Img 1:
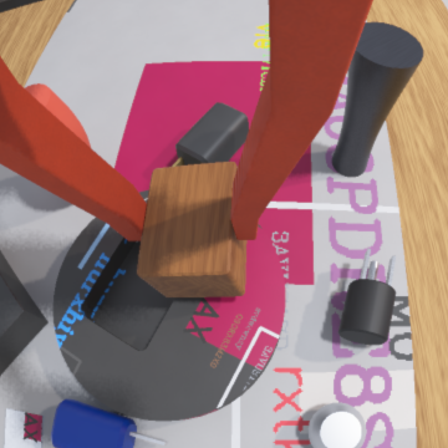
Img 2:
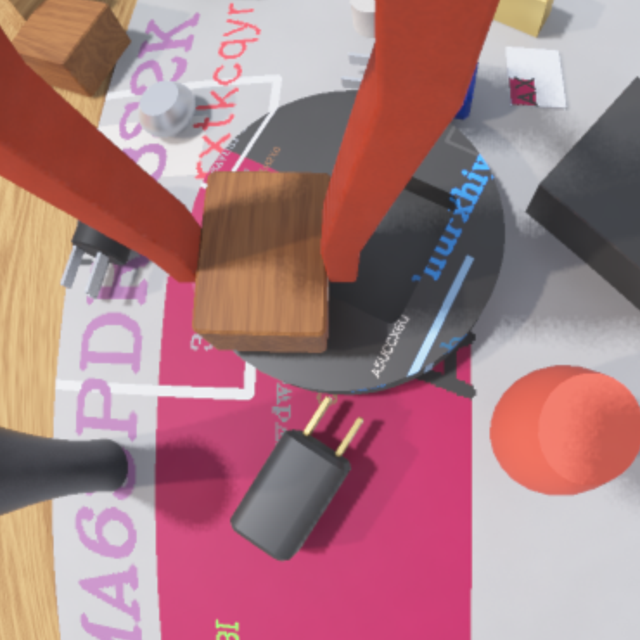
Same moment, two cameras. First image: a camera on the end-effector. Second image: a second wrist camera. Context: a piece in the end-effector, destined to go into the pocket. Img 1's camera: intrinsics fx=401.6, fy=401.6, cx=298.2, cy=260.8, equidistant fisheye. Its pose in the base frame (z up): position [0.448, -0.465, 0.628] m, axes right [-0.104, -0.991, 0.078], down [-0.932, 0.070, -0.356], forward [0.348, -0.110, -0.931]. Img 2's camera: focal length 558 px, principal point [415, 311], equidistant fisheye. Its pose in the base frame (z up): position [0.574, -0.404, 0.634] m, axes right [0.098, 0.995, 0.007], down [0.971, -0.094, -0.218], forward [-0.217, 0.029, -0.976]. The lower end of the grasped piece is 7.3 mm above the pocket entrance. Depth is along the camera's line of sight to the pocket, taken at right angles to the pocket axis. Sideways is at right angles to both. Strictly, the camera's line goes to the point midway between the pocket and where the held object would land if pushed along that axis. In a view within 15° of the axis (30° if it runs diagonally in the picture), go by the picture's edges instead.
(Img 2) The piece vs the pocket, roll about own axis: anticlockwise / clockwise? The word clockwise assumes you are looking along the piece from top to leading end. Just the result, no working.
anticlockwise
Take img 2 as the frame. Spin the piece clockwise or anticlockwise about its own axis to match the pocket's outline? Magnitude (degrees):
27° clockwise
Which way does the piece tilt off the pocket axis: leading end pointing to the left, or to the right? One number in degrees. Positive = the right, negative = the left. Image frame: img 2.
-7
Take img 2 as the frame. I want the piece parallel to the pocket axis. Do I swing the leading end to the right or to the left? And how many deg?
7° right
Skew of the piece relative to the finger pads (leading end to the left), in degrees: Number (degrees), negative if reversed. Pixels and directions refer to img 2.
6
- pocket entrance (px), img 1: [136, 285]
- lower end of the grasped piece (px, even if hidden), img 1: [207, 245]
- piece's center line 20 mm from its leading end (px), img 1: [194, 227]
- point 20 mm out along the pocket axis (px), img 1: [122, 270]
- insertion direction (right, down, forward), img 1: [-0.08, 0.36, 0.93]
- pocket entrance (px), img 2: [377, 235]
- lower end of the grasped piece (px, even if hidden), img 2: [273, 278]
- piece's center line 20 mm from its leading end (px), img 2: [266, 260]
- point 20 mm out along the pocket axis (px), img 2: [373, 213]
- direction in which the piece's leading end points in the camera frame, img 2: [-0.15, 0.22, 0.96]
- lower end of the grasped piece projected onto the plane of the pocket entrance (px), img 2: [278, 284]
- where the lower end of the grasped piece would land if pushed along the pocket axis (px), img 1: [209, 252]
